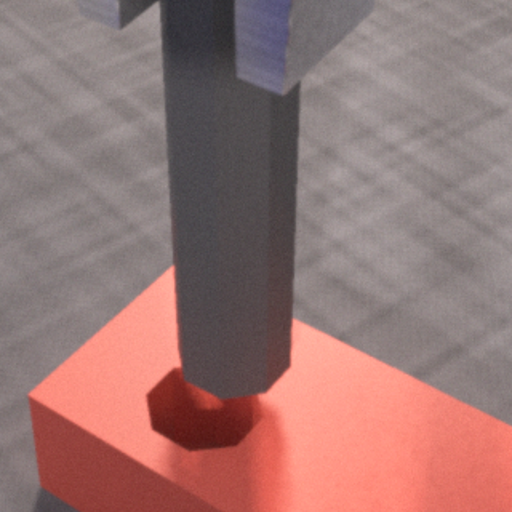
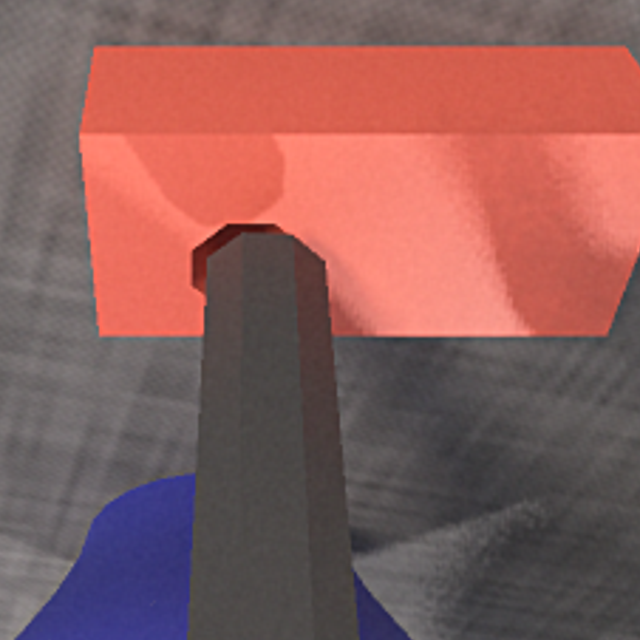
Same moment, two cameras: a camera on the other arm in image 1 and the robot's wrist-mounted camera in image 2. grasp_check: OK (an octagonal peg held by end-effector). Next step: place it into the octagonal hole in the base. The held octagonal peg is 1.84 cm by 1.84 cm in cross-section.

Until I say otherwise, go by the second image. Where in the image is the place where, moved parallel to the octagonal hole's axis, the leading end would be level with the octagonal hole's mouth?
(262, 242)
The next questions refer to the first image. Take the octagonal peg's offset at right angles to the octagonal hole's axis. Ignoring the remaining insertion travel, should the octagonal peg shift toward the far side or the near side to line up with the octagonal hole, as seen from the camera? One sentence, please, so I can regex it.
It should shift toward the near side.
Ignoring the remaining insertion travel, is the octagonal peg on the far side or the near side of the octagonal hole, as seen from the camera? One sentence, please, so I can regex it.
It is on the far side.
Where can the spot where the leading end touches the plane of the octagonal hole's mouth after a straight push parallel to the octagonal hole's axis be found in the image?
(232, 390)
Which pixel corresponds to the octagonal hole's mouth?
(204, 405)
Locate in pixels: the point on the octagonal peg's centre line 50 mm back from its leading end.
(231, 111)
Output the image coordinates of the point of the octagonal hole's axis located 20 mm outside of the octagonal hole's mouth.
(205, 323)
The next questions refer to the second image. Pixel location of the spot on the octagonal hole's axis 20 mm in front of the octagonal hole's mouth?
(254, 358)
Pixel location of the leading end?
(265, 277)
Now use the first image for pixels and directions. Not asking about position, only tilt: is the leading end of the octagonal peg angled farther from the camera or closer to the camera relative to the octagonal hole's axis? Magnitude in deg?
Closer, 1°
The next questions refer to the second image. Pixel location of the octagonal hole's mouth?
(249, 268)
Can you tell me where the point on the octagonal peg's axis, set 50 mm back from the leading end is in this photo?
(270, 571)
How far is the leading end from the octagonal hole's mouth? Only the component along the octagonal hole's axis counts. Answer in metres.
0.008 m
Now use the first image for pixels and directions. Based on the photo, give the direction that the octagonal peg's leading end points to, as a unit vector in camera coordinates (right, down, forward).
[0.04, 0.76, 0.65]
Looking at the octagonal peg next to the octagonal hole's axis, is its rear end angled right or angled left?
Left
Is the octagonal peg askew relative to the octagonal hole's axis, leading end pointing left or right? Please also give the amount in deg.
Right, 2°
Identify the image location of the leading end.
(233, 357)
